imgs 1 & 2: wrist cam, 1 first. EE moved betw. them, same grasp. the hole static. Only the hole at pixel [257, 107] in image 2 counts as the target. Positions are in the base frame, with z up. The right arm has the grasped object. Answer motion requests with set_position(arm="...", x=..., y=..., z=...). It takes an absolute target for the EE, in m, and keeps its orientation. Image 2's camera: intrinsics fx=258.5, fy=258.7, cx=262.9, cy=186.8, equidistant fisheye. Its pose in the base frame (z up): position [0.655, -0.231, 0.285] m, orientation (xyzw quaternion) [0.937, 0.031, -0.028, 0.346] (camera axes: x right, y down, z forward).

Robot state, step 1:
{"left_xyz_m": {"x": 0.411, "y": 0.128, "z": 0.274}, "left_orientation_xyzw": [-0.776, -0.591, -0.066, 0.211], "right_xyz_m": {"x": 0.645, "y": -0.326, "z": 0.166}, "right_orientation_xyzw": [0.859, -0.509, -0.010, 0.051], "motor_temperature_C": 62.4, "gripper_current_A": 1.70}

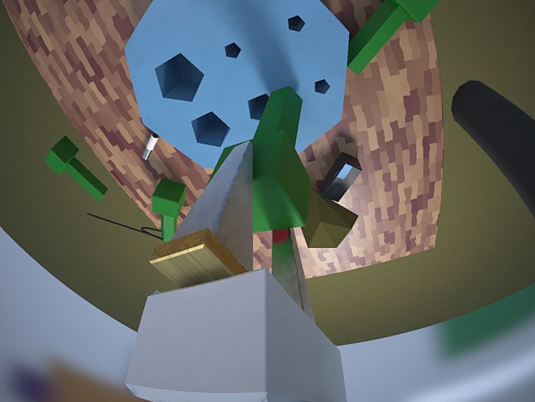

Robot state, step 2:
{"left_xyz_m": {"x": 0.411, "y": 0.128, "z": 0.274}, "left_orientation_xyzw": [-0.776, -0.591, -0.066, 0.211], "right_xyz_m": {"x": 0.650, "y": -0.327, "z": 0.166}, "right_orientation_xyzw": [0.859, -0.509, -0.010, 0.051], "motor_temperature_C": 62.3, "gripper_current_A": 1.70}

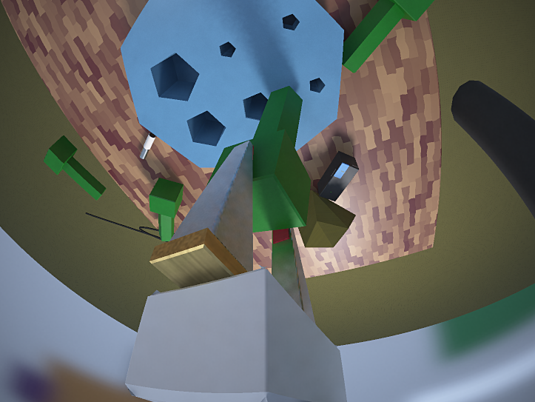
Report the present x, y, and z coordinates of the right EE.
{"x": 0.650, "y": -0.327, "z": 0.166}

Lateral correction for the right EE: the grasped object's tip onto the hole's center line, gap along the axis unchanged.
set_position(arm="right", x=0.625, y=-0.338, z=0.166)
